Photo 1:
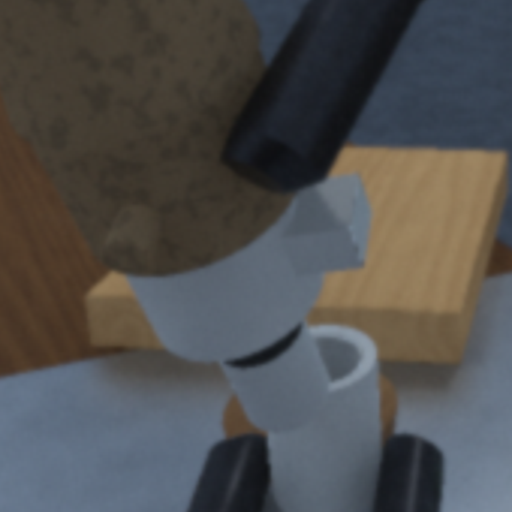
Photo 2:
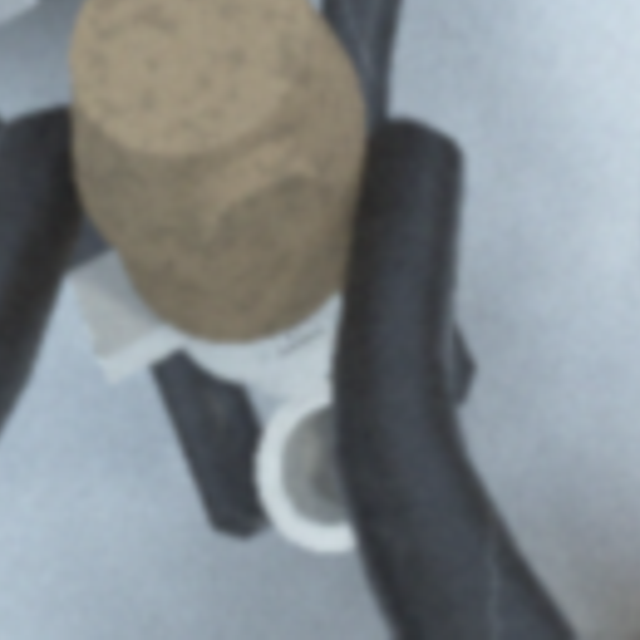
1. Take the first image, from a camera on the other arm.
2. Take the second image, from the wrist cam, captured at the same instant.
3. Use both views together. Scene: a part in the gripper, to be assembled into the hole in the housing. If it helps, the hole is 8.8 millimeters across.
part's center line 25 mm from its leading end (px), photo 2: [250, 223]
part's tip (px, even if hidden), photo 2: [289, 343]
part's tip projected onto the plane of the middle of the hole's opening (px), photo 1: [290, 415]
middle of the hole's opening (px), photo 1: [319, 357]
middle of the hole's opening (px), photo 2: [332, 464]
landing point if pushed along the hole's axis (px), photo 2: [293, 342]
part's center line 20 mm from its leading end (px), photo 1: [223, 255]
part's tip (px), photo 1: [289, 397]
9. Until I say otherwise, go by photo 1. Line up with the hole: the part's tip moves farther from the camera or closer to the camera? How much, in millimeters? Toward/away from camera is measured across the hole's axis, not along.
9.0 mm farther
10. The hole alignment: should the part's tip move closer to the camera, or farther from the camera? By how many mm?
9.0 mm farther
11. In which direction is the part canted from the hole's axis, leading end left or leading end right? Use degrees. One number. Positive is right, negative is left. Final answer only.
13
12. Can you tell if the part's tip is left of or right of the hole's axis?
left
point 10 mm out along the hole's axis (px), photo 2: [317, 474]
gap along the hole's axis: 2.2 mm
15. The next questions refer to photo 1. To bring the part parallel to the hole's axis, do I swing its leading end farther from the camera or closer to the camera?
closer
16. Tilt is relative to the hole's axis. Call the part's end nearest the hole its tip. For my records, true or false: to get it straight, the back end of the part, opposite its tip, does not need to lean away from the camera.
False
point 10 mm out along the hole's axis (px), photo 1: [313, 275]
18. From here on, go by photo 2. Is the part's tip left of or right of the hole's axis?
left
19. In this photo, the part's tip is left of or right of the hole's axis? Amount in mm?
3.8 mm left
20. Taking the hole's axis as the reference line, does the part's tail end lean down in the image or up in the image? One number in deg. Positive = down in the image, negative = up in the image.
-19
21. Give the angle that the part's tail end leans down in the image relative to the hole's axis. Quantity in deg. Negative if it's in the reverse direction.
-19
